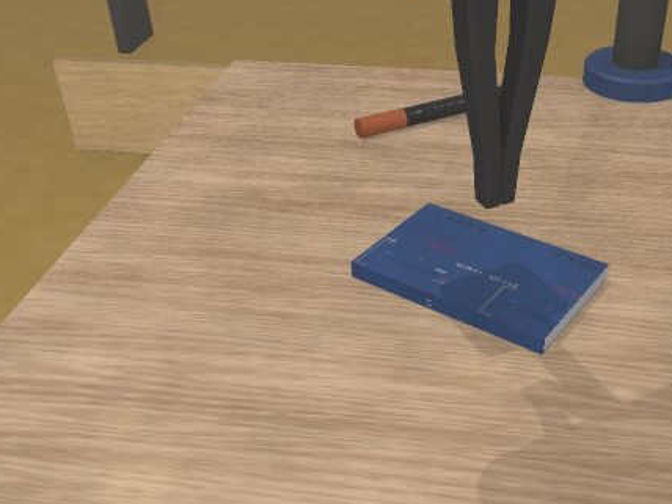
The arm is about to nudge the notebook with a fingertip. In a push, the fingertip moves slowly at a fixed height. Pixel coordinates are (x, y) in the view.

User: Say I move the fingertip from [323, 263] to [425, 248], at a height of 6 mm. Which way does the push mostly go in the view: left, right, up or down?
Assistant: right

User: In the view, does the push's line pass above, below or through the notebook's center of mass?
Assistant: Above it

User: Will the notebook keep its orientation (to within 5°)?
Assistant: No
